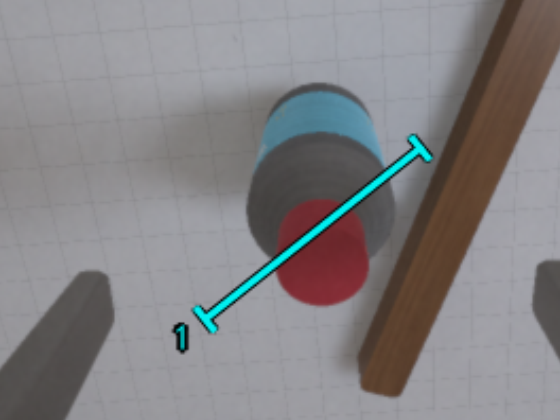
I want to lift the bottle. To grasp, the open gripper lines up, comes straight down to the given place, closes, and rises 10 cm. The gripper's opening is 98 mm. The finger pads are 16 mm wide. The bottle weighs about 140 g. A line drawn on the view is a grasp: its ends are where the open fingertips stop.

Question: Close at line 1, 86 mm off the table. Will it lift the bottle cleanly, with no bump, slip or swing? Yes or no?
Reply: Yes
